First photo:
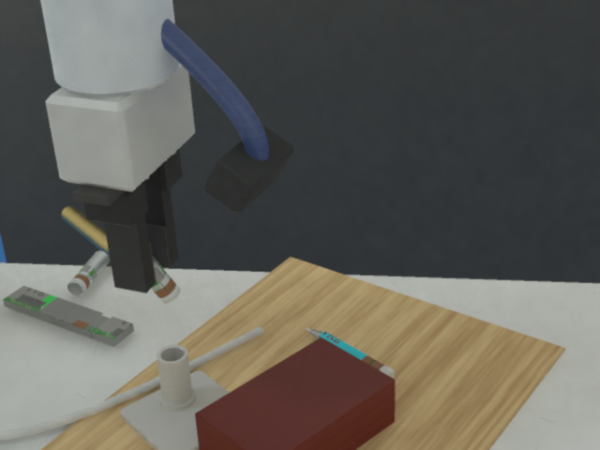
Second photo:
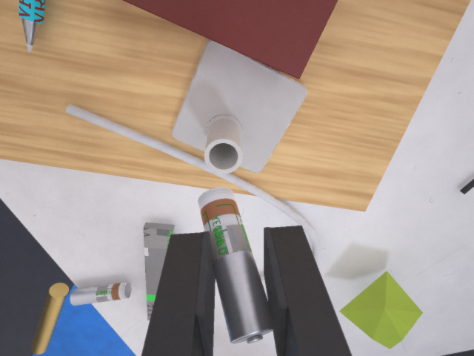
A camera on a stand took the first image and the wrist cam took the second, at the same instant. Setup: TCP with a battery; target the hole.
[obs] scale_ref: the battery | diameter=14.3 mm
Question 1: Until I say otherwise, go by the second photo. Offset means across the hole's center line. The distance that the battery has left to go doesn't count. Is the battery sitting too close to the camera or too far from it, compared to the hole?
Too close

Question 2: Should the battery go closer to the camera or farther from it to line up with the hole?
Farther

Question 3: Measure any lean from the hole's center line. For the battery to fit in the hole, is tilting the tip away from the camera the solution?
Yes

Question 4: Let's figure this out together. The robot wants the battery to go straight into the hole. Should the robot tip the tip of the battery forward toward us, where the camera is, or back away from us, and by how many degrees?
Back away from us, 24.9 degrees.

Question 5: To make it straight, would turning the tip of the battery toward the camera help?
No

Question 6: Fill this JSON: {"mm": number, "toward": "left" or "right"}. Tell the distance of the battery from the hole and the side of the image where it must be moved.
{"mm": 2.7, "toward": "right"}

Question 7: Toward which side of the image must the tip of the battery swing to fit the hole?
Right

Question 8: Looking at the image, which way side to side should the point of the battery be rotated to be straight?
Right

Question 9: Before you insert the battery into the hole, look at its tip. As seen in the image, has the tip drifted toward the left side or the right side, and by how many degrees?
The left side, 16.0 degrees
